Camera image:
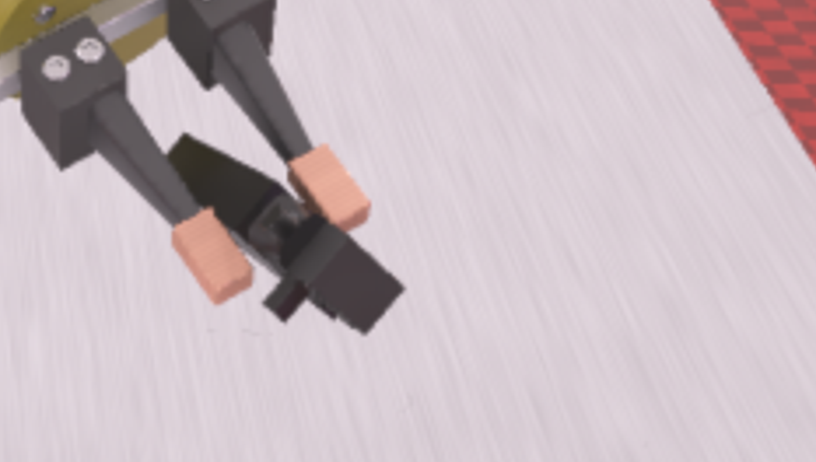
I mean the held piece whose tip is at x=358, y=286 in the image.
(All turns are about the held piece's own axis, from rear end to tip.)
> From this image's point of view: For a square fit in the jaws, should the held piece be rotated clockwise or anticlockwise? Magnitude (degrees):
24° clockwise

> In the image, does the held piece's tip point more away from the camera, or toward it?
toward
